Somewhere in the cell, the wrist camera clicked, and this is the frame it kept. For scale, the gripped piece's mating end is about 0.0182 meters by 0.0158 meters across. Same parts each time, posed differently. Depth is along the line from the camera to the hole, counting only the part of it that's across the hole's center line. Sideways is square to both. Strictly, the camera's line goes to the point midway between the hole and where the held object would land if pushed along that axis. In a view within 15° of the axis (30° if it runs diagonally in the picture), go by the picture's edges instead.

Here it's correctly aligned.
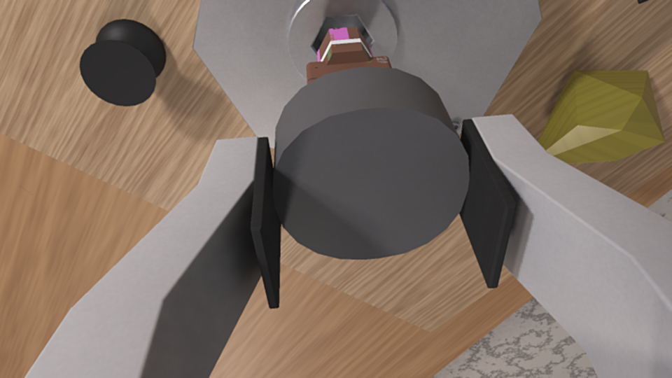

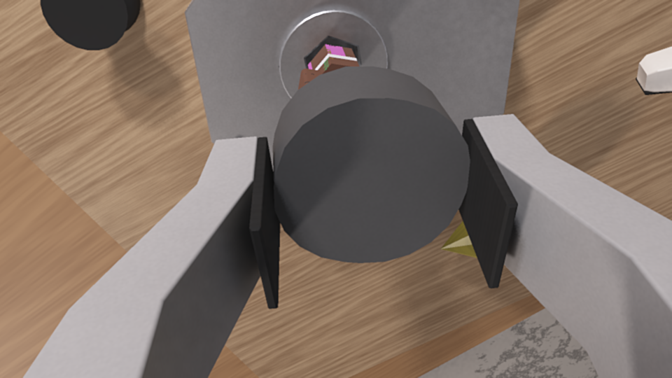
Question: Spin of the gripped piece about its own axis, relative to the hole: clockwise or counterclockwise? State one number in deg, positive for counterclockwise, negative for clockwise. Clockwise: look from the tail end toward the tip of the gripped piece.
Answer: 9
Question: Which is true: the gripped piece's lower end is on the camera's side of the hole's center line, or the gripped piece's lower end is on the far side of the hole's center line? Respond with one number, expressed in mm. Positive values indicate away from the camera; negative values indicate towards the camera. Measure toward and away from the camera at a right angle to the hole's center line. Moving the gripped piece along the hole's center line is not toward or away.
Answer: -0.5
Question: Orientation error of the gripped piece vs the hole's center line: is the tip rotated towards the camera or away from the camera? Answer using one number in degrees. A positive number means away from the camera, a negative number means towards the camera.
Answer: -2

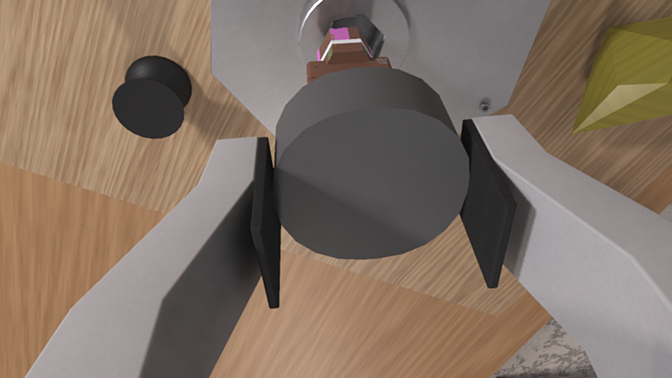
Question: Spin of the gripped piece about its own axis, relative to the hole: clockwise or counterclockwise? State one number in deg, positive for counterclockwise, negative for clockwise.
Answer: -12
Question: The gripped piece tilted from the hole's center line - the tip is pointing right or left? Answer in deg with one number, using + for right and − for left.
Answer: 0
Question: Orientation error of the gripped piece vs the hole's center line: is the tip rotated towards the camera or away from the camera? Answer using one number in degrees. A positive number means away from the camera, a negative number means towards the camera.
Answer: 0

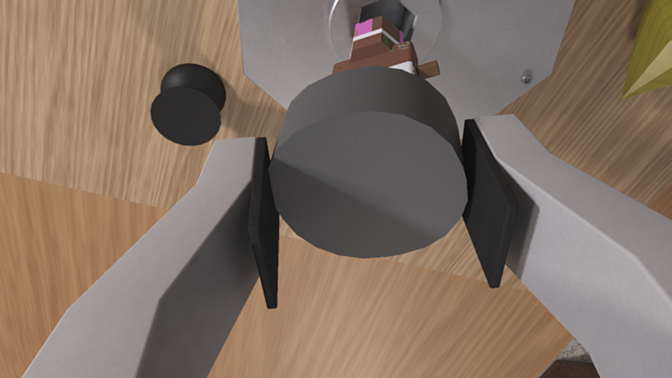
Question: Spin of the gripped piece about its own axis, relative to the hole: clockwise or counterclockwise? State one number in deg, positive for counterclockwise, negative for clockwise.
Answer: 1
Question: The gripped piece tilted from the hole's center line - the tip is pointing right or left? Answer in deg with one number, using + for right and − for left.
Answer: 10
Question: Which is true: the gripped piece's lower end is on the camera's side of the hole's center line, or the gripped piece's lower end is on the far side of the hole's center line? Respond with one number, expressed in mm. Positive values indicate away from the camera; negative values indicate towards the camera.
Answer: 1.5
